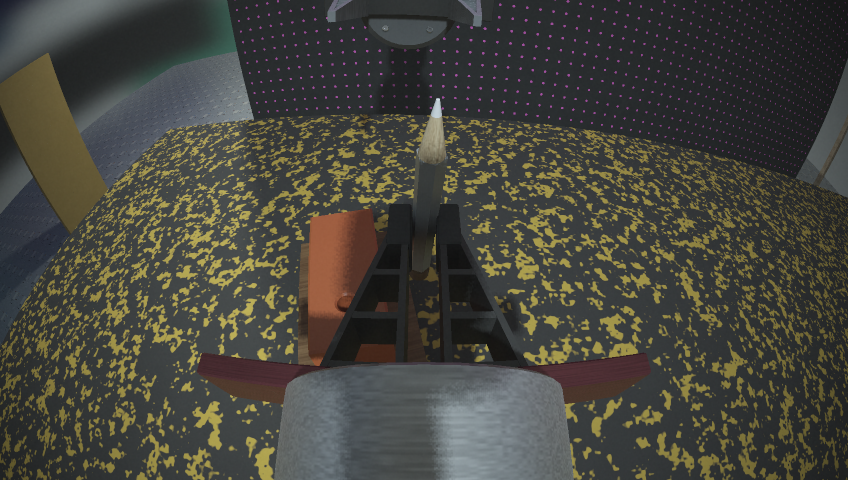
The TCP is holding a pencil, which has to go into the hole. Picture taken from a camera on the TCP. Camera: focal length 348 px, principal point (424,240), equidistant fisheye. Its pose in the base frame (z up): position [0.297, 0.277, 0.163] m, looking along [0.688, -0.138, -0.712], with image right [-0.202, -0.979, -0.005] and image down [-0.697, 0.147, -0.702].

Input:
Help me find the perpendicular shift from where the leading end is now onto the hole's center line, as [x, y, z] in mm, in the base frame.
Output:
[-3.0, 31.7, 0.0]
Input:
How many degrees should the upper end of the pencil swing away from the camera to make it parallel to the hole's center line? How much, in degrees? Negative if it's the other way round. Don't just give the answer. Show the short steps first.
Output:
If it were straight, the pencil would be seen about 39° from end-on
It's seen about 25° from end-on
Its upper end leans 39 - 25 = 14° closer to the camera, so its leading end points farther from the camera
Final answer: +14
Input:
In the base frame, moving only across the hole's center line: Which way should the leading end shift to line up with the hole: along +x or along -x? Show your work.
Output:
Move right ≈ -31.7 mm, along [0.00, -1.00, 0.00]
Move farther from the camera ≈ -2.9 mm, along [1.00, 0.00, 0.00]
x: -31.7 × 0.0 + -2.9 × 1.0 = -2.9 mm
Final answer: -x
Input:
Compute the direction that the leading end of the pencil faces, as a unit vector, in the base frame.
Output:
[0.25, 0.01, -0.97]
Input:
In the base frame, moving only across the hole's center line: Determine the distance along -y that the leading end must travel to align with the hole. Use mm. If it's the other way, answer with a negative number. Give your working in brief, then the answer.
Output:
Move right ≈ -31.7 mm, along [0.00, -1.00, 0.00]
Move farther from the camera ≈ -2.9 mm, along [1.00, 0.00, 0.00]
y: -31.7 × -1.0 + -2.9 × 0.0 = 31.7 mm
Final answer: -31.7
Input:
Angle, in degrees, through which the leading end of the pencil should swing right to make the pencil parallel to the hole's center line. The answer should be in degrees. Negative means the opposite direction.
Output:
+1
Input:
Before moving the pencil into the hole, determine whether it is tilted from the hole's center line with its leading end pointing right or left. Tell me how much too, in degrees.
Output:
Left, 1°
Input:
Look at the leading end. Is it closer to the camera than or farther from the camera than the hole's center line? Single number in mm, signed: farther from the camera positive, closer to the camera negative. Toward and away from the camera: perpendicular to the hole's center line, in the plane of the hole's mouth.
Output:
+2.9
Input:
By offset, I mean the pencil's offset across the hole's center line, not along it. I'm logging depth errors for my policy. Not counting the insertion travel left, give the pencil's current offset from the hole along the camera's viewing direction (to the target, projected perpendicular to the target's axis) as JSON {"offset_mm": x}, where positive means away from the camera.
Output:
{"offset_mm": 2.9}
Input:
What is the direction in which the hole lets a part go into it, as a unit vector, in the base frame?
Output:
[0.00, 0.00, -1.00]
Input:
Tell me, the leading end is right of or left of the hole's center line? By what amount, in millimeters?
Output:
Right, 31.7 mm
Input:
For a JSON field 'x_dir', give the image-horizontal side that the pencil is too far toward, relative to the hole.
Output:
right
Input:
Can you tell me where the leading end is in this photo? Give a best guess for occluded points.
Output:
(418,272)
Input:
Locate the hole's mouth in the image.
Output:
(346,302)
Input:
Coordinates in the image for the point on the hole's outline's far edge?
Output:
(345,294)
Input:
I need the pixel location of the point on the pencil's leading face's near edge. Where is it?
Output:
(420,279)
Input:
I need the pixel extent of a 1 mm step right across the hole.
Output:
2.3
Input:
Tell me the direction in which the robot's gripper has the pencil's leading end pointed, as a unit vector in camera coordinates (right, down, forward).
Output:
[-0.06, 0.50, 0.86]
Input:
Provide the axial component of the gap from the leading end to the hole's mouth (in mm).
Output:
8.5 mm
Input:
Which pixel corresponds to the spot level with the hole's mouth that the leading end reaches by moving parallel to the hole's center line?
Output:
(419,285)
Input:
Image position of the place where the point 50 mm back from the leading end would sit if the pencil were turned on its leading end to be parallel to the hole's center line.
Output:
(416,170)
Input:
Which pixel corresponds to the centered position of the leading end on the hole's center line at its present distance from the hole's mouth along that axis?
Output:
(342,290)
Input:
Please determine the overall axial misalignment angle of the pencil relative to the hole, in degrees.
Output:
15°
